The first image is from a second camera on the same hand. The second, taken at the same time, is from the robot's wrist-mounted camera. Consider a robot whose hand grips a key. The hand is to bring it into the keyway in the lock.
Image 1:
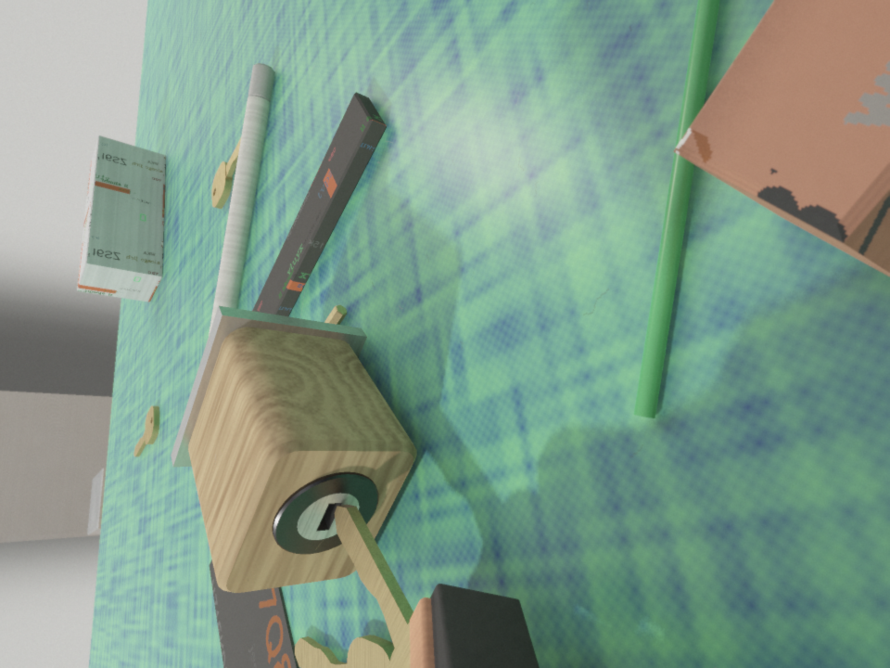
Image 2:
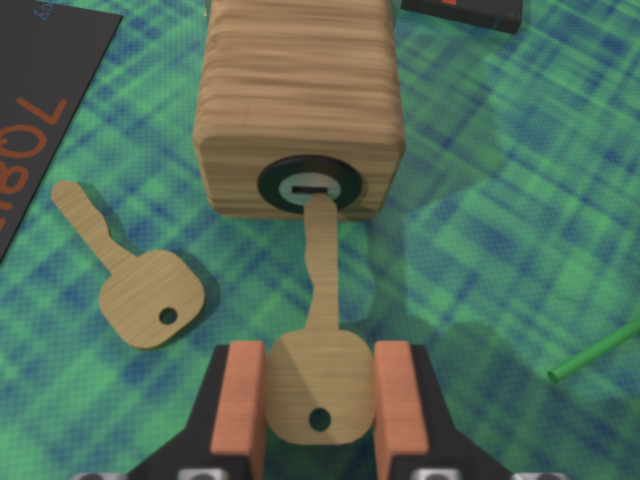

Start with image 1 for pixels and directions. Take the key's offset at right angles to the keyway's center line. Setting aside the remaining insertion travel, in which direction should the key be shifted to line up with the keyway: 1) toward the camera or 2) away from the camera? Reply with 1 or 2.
2
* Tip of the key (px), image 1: [340, 508]
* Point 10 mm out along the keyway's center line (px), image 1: [345, 555]
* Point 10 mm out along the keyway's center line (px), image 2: [309, 231]

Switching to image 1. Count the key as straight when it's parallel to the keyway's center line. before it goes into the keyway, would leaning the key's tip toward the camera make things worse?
yes
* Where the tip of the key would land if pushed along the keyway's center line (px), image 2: [319, 194]

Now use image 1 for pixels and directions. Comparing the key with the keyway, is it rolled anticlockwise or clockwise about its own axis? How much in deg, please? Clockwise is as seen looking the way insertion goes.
Anticlockwise, 5°
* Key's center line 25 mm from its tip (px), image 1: [395, 614]
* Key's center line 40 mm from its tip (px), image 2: [320, 388]

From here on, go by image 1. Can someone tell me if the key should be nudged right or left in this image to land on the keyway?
It should be nudged left.

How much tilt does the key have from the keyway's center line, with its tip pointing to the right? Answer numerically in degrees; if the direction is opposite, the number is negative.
-2

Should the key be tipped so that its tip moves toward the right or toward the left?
Its tip should move toward the right.
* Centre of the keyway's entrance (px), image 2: [309, 190]
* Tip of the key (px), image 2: [320, 195]
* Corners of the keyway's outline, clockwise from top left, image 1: [328, 503], [341, 502], [328, 529], [315, 531]
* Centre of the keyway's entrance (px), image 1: [328, 516]
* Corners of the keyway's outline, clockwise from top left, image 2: [291, 185], [328, 187], [327, 194], [291, 193]
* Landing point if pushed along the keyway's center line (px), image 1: [340, 508]

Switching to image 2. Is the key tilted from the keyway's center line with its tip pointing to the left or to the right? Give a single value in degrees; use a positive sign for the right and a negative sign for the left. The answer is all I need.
0
